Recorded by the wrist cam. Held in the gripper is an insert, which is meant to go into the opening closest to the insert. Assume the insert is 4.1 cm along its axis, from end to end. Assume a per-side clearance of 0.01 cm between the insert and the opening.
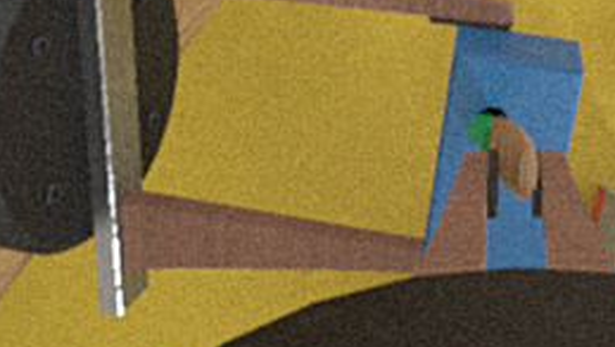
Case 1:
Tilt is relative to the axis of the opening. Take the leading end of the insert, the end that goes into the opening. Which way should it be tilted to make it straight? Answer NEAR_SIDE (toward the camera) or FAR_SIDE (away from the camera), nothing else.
NEAR_SIDE

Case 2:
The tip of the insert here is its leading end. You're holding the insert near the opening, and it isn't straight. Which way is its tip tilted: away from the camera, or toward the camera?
away
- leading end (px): [482, 128]
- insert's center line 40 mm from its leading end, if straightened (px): [474, 246]
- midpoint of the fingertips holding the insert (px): [513, 159]

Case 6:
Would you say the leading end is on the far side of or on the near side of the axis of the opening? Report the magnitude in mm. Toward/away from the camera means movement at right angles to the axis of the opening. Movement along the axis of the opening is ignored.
far side, 1.3 mm
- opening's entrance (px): [492, 120]
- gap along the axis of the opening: 1.2 mm
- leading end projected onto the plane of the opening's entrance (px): [482, 126]

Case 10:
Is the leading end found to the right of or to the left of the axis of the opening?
left

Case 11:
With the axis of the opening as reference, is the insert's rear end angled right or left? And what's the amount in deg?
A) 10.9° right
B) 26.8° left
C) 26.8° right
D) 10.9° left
A

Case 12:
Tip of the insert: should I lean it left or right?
Right.
